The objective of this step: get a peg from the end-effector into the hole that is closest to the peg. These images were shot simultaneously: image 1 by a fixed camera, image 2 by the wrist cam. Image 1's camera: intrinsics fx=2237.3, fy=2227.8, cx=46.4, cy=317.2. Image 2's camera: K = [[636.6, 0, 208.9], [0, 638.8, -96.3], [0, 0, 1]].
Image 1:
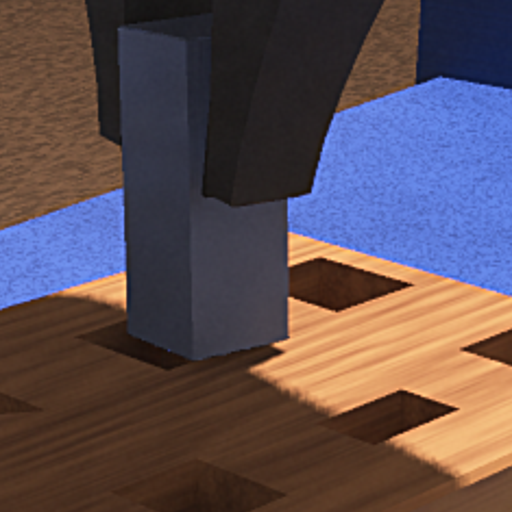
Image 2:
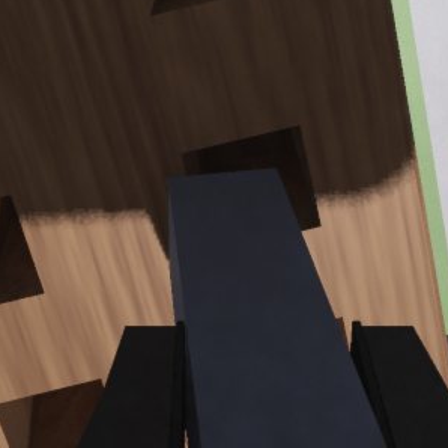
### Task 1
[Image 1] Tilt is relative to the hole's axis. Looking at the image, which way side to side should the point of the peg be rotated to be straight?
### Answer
Left
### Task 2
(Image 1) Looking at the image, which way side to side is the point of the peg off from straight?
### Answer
Right
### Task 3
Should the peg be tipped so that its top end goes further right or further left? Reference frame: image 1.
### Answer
right
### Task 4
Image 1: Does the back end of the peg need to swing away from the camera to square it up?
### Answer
No
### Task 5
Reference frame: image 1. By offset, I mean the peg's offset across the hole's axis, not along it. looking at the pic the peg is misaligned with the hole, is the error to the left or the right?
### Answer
to the right
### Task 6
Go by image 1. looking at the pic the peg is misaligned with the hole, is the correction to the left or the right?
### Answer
to the left
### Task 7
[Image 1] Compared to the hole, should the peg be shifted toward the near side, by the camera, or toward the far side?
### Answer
Toward the far side, 1.5 mm.
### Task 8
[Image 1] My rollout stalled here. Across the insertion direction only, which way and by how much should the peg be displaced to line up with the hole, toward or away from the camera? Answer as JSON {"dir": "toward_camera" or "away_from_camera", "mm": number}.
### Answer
{"dir": "away_from_camera", "mm": 1.5}
